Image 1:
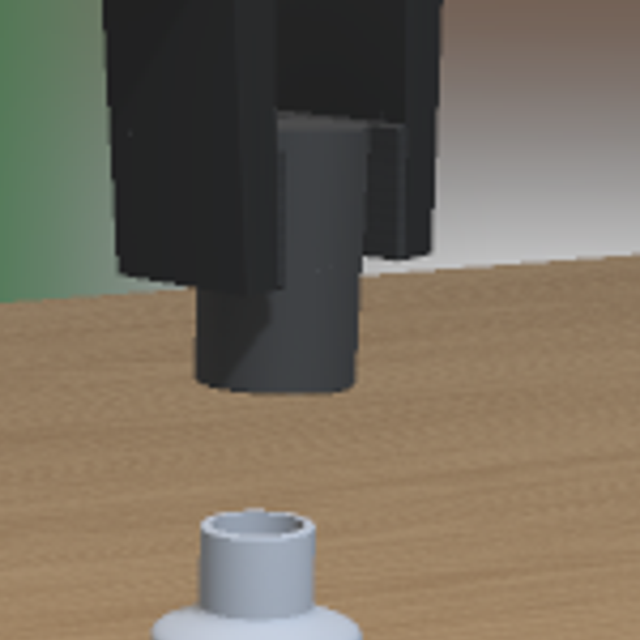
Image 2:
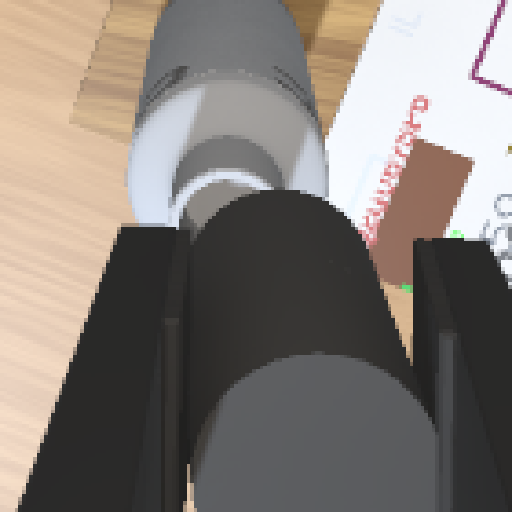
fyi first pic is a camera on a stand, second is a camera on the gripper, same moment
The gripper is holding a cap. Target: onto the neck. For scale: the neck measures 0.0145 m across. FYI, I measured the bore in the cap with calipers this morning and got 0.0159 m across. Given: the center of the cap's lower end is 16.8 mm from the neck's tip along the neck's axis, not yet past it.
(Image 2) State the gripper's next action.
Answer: Swing the cap's tail end 3.0° left, pivoting on its leading end. Shift the cap 5.3 mm left and 1.8 mm farther from the camera. Then slide it straight on.
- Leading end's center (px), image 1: (274, 382)
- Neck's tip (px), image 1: (257, 523)
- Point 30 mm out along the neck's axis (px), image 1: (260, 283)
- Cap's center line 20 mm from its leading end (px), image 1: (281, 220)
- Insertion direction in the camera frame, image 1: [0.00, 0.94, 0.34]
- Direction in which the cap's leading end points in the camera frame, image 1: [-0.03, 0.95, 0.30]
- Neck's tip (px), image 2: (228, 228)
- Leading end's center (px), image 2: (278, 281)
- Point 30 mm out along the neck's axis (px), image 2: (230, 371)
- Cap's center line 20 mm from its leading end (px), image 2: (300, 392)
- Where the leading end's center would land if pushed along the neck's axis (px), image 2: (272, 211)
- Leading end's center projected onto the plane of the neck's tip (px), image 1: (272, 513)
